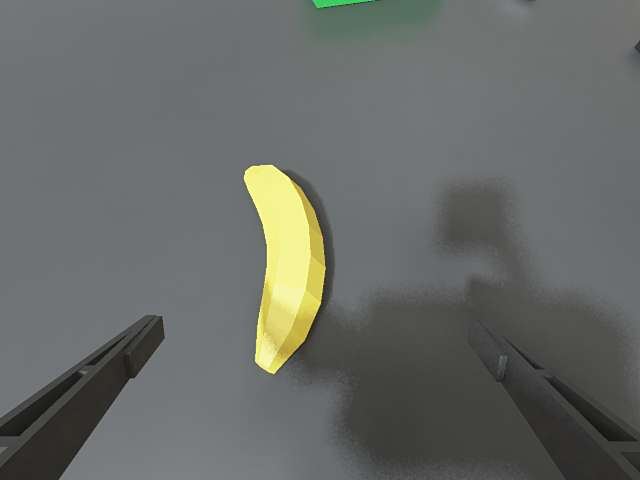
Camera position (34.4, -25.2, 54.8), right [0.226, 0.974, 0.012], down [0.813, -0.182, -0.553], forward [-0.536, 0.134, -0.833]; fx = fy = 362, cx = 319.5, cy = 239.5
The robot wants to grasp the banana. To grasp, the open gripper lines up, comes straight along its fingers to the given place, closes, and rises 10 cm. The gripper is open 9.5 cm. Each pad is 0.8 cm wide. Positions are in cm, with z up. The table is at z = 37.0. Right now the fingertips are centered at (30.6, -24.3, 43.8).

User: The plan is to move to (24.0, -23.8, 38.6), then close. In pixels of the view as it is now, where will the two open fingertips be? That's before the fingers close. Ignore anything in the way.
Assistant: (208, 242) and (386, 244)

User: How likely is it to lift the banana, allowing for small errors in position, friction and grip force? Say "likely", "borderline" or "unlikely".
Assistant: borderline

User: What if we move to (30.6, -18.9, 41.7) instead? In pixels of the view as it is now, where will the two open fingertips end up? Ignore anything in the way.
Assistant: (330, 315) and (578, 318)

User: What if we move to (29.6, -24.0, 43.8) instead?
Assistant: (172, 296) and (460, 299)
